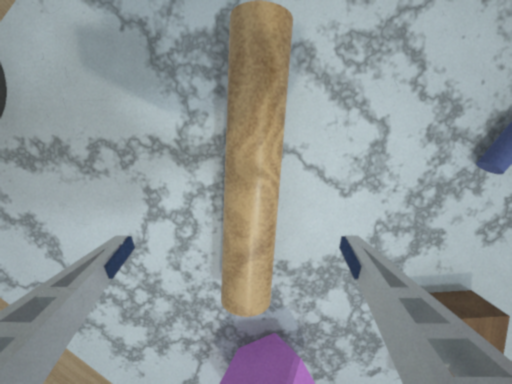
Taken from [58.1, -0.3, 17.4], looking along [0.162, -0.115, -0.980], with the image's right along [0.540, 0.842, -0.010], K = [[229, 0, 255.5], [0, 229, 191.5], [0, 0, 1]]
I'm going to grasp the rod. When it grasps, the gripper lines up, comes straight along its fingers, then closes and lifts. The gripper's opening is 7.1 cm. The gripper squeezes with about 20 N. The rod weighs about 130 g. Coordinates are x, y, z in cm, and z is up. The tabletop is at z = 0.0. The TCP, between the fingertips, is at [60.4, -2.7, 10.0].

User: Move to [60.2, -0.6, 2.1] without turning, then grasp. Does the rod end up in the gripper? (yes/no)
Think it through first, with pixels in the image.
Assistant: Open fingertips: [218, 176] and [323, 175]
Their height above the table: 2.1 cm
Way in: clear.
The fingers overlap it by 1.8 cm from their tips.
Width at the pads: 3.6 cm
Once gripped, the pads press on it about 10° from head-on.
Weight: about 130 g
Center of mass: [252, 176]
The pads can hold that.
Answer: yes

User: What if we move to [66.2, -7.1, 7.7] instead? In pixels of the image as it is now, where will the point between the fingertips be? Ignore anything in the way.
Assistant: [230, 357]

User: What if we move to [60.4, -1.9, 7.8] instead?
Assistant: [256, 211]

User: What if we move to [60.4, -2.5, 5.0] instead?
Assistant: [246, 203]

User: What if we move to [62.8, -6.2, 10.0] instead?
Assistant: [194, 339]
